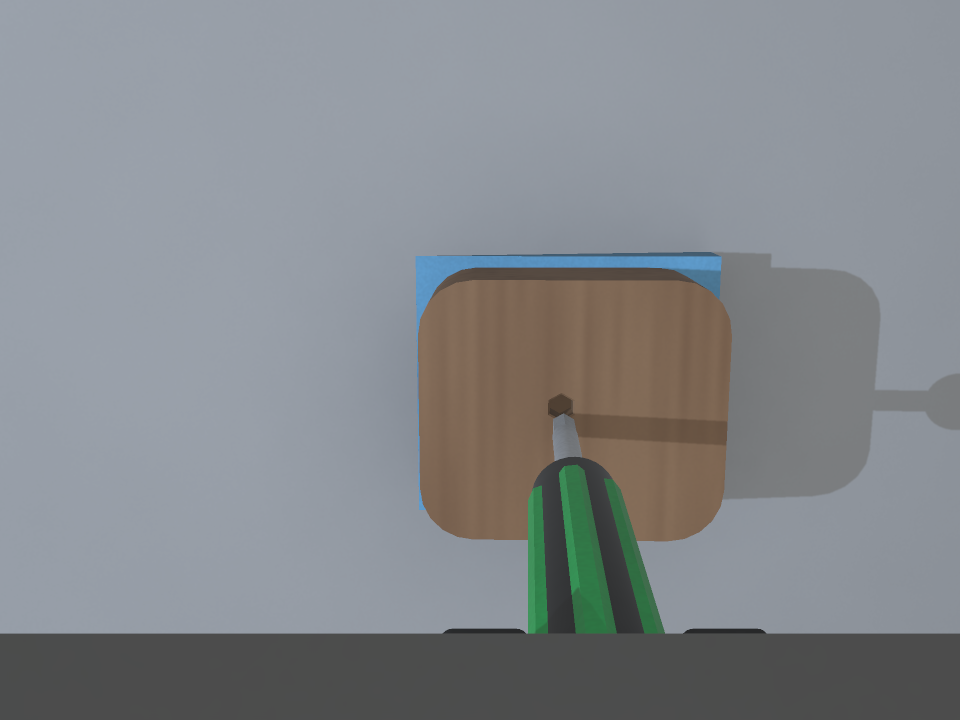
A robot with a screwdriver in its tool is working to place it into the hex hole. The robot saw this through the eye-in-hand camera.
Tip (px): x=563, y=424
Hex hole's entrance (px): x=561, y=407
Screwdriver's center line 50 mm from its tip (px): x=574, y=501
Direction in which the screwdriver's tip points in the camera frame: [0.05, -0.17, 0.98]
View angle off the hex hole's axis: 15 degrees

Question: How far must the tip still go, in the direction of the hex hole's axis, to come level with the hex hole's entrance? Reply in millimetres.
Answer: Hard to tell from nearly end-on: probably 0 to 16 mm. A side view would settle it.
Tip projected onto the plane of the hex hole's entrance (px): x=563, y=424

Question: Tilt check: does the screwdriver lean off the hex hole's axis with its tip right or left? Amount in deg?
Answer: Right, 1 degree

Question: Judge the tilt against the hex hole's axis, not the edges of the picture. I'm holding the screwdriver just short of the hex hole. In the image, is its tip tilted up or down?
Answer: Down

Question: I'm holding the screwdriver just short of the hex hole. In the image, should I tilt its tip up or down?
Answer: Up

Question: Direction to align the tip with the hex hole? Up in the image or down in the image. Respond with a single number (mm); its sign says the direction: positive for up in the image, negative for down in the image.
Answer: 3.5

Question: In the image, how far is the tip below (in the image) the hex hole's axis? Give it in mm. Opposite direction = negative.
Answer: 3.5
